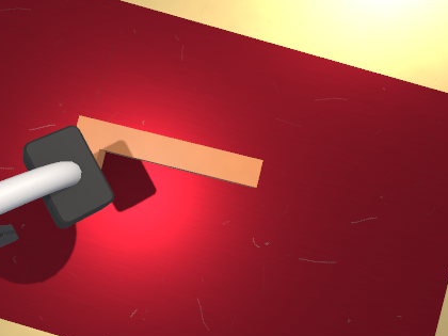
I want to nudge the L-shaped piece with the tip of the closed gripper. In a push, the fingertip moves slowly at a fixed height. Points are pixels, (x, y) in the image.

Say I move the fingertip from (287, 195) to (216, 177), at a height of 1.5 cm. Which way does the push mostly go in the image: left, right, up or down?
left

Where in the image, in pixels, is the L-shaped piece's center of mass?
(145, 159)

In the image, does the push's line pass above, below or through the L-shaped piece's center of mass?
Through it

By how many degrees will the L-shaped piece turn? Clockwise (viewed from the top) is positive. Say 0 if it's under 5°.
0
